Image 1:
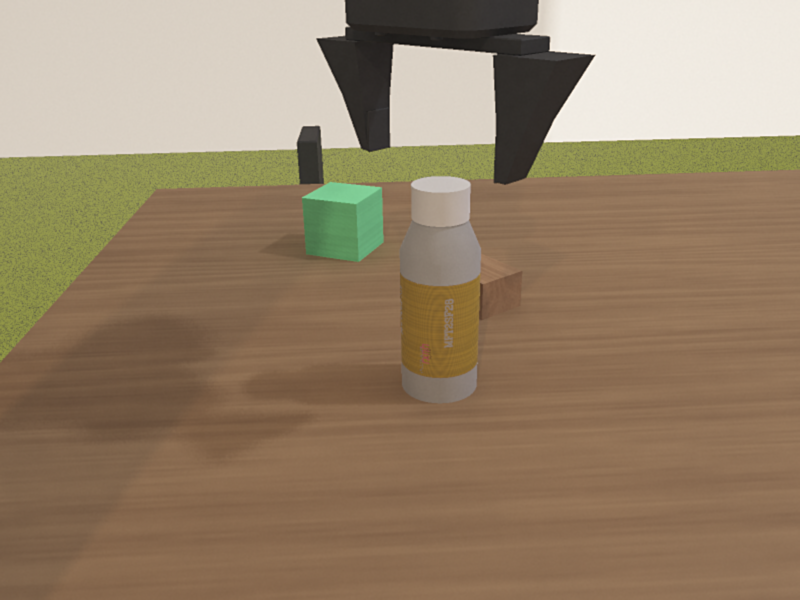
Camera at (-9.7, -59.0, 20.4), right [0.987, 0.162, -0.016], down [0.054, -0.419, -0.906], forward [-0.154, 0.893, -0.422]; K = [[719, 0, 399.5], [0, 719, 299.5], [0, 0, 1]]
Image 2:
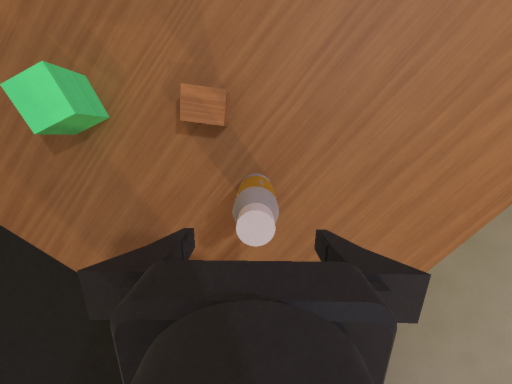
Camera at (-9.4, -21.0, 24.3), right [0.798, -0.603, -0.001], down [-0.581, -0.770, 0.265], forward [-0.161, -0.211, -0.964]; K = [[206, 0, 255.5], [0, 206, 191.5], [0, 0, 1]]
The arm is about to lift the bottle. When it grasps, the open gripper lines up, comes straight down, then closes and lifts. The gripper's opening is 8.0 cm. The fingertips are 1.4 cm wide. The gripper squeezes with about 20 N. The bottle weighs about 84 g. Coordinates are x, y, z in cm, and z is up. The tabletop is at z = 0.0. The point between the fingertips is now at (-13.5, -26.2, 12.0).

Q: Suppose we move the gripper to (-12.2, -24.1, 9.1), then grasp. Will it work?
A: No.
